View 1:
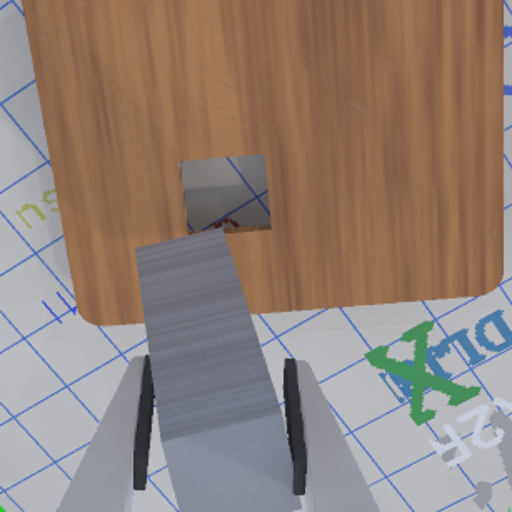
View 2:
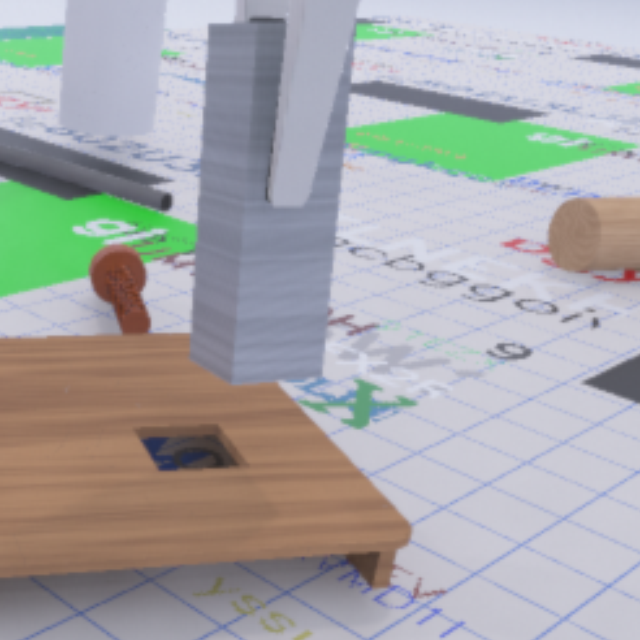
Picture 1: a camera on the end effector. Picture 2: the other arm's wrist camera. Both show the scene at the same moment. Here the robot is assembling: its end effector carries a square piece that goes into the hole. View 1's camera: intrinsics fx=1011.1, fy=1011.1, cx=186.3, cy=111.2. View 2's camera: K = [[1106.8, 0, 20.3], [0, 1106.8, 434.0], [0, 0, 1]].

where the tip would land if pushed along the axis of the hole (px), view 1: [190, 227]
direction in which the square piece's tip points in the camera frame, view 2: [-0.01, 0.94, 0.33]

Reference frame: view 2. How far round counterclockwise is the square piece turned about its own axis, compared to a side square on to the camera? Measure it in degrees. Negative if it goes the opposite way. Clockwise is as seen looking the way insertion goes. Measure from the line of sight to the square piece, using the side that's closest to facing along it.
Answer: 29

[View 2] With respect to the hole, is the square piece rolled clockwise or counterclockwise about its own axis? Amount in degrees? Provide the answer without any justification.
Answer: counterclockwise, 5°

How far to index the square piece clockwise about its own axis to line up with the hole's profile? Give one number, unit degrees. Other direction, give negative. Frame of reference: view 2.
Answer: 5
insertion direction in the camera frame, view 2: [-0.05, 0.89, 0.45]
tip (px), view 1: [187, 276]
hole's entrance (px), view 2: [189, 446]
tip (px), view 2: [253, 368]
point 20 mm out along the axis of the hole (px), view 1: [226, 245]
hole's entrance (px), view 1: [225, 196]

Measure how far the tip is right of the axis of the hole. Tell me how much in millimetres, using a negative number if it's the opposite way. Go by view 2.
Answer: 9.0

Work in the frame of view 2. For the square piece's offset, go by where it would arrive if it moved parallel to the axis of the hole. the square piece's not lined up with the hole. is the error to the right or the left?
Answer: to the right
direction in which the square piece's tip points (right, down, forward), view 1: [-0.11, -0.34, 0.93]

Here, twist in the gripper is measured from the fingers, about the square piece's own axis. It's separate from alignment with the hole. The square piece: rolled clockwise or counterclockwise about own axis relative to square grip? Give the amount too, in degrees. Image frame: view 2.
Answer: counterclockwise, 12°
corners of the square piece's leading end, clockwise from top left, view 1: [134, 248], [222, 227], [238, 303], [154, 323]
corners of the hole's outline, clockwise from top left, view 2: [132, 427], [217, 423], [250, 466], [159, 471]

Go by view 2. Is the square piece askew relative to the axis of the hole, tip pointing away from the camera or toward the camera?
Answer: toward

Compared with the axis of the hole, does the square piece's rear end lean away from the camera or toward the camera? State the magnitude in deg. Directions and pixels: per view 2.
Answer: away, 7°
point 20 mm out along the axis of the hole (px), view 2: [203, 344]
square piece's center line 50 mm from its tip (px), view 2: [277, 56]

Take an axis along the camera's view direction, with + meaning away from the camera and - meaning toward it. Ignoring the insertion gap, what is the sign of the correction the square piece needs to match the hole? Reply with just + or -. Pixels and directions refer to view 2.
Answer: +
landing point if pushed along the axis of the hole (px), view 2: [238, 465]
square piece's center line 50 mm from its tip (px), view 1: [228, 453]

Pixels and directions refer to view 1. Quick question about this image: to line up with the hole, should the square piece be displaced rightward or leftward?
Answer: It should be displaced rightward.

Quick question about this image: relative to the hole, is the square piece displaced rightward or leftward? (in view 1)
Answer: It's displaced leftward.
